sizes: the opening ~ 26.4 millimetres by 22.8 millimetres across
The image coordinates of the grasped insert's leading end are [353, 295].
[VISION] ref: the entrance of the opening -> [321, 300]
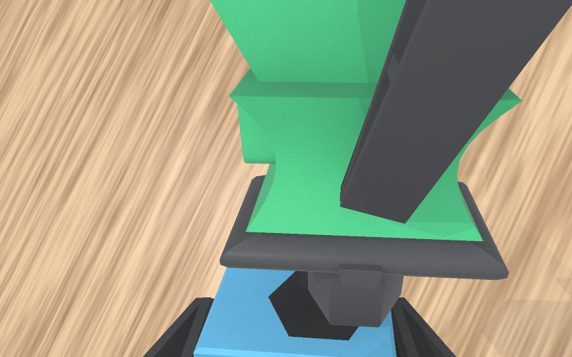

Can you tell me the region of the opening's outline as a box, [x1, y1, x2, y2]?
[270, 267, 372, 340]

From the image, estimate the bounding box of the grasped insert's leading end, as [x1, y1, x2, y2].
[312, 268, 395, 327]

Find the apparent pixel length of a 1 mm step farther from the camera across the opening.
3.0

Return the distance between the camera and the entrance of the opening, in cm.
10.1 cm

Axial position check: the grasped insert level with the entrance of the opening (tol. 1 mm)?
Yes

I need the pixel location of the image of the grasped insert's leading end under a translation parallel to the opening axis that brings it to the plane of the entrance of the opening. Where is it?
[353, 296]

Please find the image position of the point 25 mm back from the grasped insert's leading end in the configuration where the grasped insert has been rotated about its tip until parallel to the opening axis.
[361, 210]

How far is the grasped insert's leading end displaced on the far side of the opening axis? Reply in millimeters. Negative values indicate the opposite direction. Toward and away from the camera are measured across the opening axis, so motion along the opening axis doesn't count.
2

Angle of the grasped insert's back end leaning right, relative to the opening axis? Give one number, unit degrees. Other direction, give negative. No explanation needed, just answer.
-1

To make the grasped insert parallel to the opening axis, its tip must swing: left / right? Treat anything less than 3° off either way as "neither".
neither

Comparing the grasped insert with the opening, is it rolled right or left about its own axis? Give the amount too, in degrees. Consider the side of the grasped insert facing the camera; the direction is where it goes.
0°

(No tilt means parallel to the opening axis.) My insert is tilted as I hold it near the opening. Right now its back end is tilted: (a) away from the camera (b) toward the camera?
b

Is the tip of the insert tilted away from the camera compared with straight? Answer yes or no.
yes
